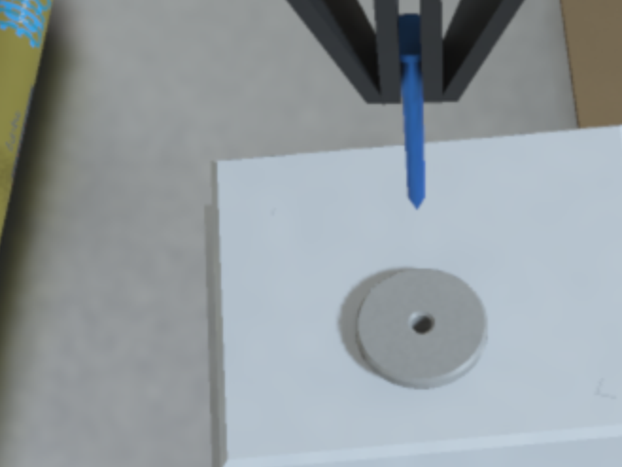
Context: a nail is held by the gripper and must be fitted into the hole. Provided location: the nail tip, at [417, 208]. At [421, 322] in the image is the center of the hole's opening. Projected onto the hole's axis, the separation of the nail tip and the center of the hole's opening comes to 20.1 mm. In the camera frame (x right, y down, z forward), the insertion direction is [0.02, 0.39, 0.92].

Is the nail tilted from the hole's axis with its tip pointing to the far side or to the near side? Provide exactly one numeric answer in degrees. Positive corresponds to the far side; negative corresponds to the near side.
+7
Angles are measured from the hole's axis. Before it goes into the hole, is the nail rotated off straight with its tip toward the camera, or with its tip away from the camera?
It's rotated with its tip away from the camera.
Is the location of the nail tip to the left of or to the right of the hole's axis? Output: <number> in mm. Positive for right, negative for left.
+0.1
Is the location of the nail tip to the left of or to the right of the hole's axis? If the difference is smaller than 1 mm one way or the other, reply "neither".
neither
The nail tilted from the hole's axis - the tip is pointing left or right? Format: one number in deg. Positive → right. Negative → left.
0
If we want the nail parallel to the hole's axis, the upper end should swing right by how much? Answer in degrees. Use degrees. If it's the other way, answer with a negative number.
0
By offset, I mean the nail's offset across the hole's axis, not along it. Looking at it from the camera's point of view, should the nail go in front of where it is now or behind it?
front
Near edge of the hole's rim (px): [421, 331]
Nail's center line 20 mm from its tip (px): [412, 102]
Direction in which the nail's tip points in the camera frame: [0.01, 0.27, 0.96]
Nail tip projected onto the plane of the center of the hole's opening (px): [421, 308]
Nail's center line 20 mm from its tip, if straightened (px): [411, 79]
